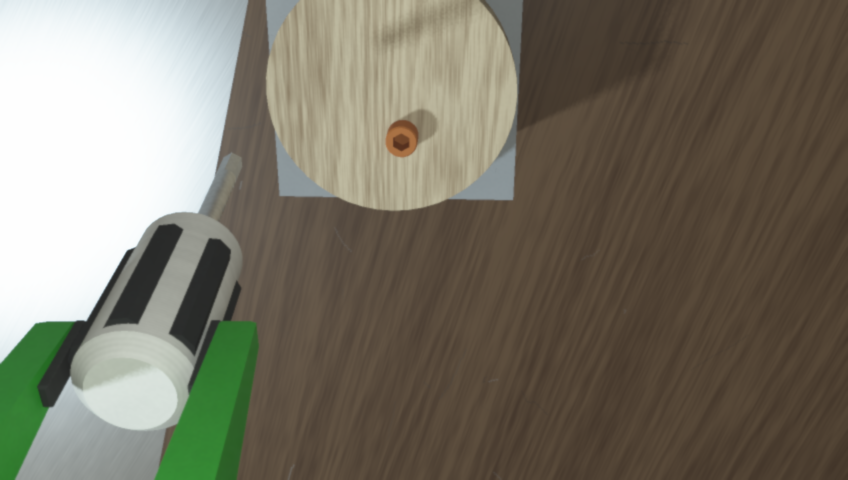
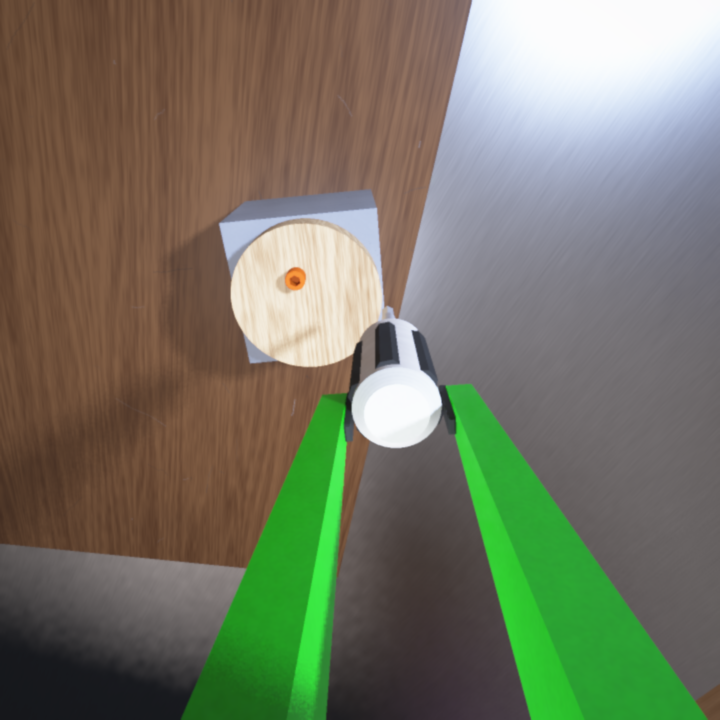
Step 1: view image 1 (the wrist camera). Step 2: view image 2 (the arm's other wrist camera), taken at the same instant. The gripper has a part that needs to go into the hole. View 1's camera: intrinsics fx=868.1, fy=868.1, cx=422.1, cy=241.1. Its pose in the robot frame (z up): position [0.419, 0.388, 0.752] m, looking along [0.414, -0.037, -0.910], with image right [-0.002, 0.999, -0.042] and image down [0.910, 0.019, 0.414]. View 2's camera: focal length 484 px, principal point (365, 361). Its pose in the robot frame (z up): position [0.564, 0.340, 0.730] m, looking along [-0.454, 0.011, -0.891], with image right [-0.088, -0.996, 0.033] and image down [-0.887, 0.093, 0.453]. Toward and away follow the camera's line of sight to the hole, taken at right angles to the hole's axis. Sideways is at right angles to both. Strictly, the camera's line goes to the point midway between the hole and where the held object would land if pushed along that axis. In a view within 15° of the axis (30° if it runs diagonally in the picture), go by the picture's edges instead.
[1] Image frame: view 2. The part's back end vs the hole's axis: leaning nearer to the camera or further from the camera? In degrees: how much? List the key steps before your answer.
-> Tip at (387, 311)
50 mm back along its center line: (391, 354)
If it were straight, that would be at (399, 369)
The difference has a component of 13.7 px nearer to the camera
At about 2.88 px/mm, that's 13.7 / 2.88 = 4.8 mm
Its back end leans asin(4.8 / 50) = 6° that way, so its tip points further from the camera
Answer: Nearer, 6 deg

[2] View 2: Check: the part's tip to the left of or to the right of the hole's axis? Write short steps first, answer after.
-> Tip at (387, 311), hole at (294, 281)
Gap along the axis ≈ 35.1 mm
Pushed straight in, it lands at (382, 284)
Its miss has a component of 87.2 px to the right
Scale that way ≈ 2.14 px/mm
Offset = 87.2 / 2.14 = 40.7 mm
Answer: Right

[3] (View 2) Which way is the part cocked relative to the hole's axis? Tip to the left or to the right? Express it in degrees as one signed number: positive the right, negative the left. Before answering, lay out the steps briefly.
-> Tip at (387, 311)
50 mm back along its center line: (391, 354)
If it were straight, that would be at (399, 369)
The difference has a component of 9.3 px to the left
At about 3.2 px/mm, that's 9.3 / 3.2 = 2.9 mm
Its back end leans asin(2.9 / 50) = 3° that way, so its tip points to the right
Answer: 3
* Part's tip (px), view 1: (233, 161)
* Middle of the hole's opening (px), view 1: (401, 142)
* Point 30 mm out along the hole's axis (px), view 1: (393, 178)
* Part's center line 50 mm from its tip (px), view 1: (186, 266)
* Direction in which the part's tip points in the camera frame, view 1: [0.00, -0.51, 0.86]
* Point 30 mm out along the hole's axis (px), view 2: (287, 303)
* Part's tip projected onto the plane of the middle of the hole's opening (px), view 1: (262, 121)

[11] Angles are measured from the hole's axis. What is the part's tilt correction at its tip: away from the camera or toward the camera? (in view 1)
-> The tip needs 4° away from the camera.

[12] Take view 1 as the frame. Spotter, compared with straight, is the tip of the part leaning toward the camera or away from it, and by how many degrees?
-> Toward the camera, 4°
